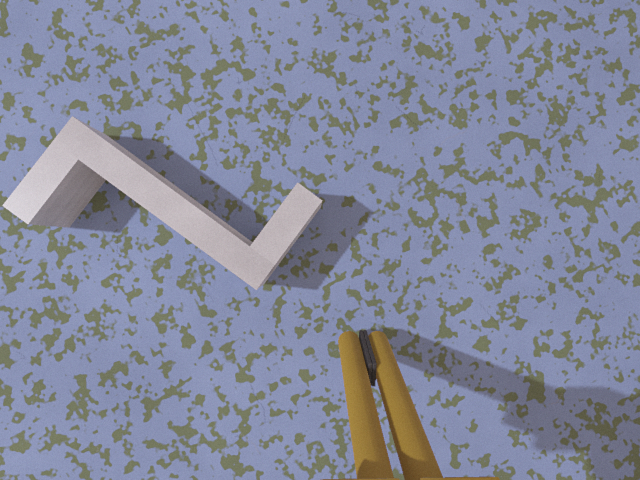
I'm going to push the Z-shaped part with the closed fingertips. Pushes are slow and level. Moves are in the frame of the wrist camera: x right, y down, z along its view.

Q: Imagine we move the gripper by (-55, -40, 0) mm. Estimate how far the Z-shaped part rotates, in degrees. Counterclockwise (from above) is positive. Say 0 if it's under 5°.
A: 0

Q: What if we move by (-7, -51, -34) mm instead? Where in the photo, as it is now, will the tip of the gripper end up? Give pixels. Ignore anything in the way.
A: (355, 239)

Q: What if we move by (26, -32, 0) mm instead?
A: (413, 275)

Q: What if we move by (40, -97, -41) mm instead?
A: (480, 116)
